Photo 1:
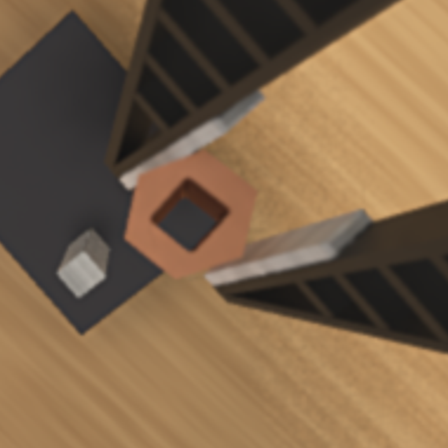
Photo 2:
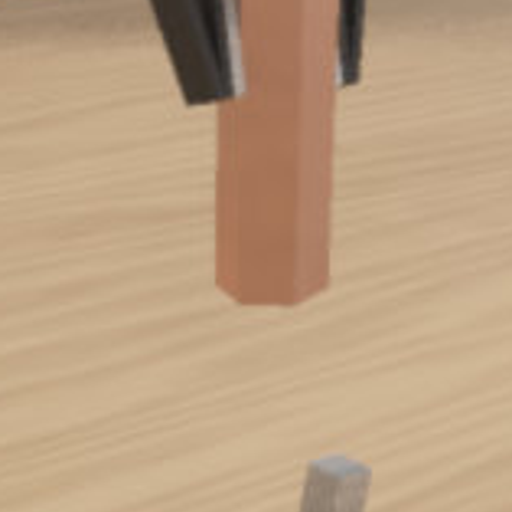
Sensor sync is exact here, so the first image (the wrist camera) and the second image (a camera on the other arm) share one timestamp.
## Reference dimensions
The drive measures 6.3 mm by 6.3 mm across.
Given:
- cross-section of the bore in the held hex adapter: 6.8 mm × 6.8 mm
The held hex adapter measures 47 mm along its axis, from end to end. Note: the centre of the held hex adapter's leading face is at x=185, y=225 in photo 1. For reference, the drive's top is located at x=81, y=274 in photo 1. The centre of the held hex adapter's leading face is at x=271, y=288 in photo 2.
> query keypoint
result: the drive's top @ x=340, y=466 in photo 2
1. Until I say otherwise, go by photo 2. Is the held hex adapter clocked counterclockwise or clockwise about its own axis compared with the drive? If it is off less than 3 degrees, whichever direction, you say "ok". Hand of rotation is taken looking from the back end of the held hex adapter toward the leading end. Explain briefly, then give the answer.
Across its leading end, its midline runs from x=232, y=278 to x=311, y=298
Matched to the drive, that would run from x=238, y=276 to x=306, y=301
So it's rolled about 10° counterclockwise
Answer: counterclockwise
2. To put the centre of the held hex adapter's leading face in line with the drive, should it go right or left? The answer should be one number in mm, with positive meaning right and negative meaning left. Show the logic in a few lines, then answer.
Leading end at x=271, y=288, drive at x=340, y=466
Gap along the axis ≈ 18.1 mm
Pushed straight on, it lands at x=251, y=409
Its miss has a component of 98.2 px left
Scale that way ≈ 7.26 px/mm
Offset = 98.2 / 7.26 = 13.5 mm
Answer: +13.5
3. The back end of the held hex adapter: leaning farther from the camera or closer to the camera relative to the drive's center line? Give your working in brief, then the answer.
If it were straight, the held hex adapter would be seen about 72° from end-on
It's seen about 69° from end-on
Its back end leans 72 - 69 = 3° closer to the camera, so its leading end points farther from the camera
Answer: closer
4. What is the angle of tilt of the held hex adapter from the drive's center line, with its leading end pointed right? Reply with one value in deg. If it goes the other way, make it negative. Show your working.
Leading end at x=271, y=288
30 mm back along its center line: x=276, y=71
If it were straight, that would be at x=308, y=70
The difference has a component of 31.5 px left
At about 7.66 px/mm, that's 31.5 / 7.66 = 4.1 mm
Its back end leans asin(4.1 / 30) = 8° that way, so its leading end points right
Answer: +8
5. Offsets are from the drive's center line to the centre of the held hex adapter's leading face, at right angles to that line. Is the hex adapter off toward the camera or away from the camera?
away from the camera
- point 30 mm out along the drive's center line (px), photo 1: x=72, y=305
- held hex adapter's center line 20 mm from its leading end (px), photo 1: x=187, y=221
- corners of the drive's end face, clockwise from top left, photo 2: x=307, y=461, x=339, y=453, x=373, y=470, x=340, y=479
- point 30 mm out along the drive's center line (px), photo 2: x=382, y=252
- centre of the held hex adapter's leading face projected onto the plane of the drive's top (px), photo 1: x=181, y=213
